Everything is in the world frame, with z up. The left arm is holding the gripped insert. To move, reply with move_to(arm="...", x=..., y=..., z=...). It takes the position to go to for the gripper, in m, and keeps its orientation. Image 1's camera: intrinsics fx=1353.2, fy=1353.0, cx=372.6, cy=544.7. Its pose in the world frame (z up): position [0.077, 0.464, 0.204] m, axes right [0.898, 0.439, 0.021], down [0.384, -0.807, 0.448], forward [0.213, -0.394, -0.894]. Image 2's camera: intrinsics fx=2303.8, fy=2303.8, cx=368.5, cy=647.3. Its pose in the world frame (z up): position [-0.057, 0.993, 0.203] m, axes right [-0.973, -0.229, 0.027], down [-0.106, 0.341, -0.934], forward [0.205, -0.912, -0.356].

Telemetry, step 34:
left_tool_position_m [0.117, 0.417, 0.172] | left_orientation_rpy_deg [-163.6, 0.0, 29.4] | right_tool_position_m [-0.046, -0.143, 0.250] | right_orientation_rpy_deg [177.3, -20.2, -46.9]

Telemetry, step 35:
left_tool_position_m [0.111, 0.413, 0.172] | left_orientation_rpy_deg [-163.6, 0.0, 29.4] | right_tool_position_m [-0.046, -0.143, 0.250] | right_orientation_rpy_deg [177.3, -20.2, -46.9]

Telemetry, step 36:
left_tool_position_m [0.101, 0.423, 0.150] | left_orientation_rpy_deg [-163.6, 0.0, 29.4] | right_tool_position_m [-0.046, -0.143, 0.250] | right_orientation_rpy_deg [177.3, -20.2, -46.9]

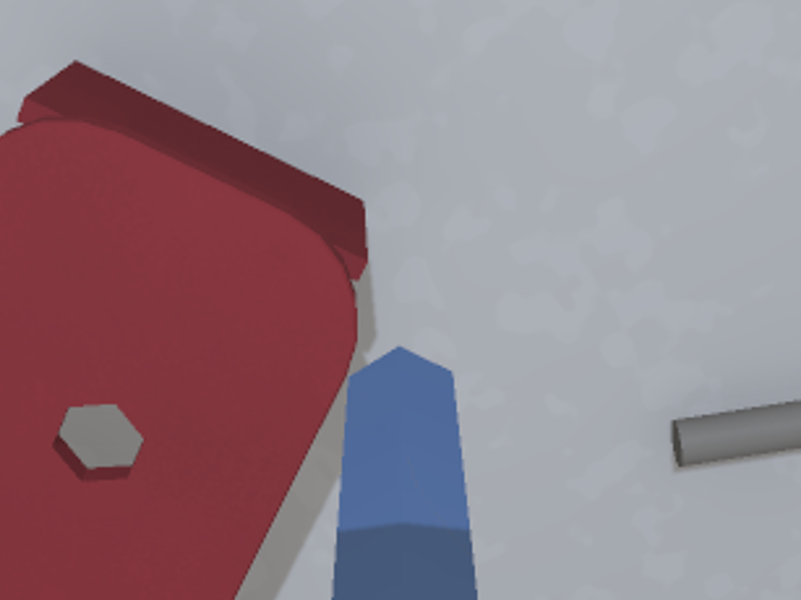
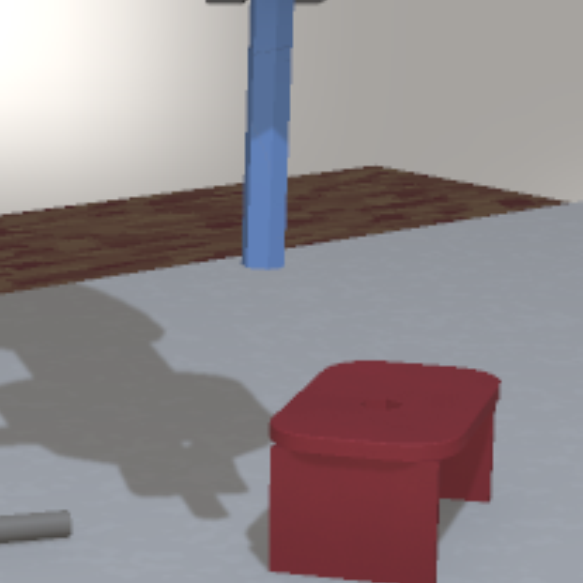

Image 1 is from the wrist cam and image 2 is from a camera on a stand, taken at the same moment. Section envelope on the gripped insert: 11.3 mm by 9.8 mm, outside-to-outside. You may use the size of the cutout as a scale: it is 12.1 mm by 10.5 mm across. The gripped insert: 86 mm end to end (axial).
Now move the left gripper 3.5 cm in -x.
move_to(arm="left", x=0.066, y=0.423, z=0.150)
